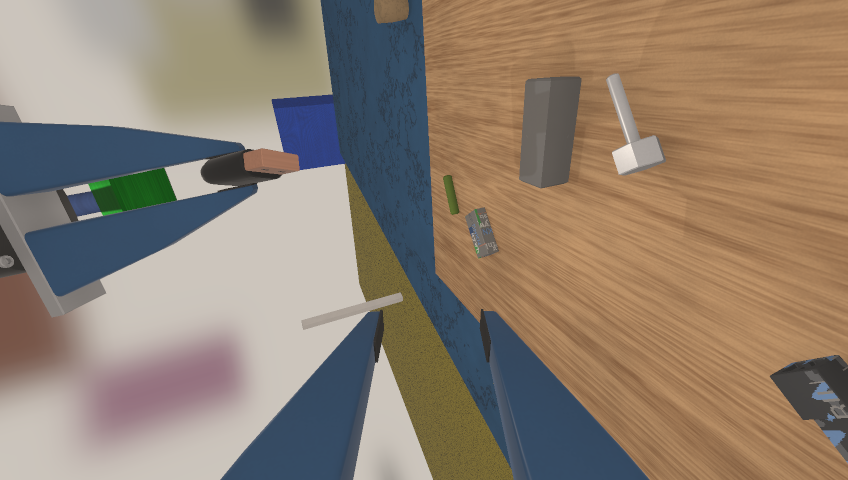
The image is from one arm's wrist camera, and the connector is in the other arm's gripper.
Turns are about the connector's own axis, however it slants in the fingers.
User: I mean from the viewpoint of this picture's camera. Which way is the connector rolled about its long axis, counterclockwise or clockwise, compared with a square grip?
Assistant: Clockwise

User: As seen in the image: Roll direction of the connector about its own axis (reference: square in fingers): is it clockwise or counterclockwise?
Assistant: Clockwise

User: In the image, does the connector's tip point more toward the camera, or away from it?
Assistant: Toward

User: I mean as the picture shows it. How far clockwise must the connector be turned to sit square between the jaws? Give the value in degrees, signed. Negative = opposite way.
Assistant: -15
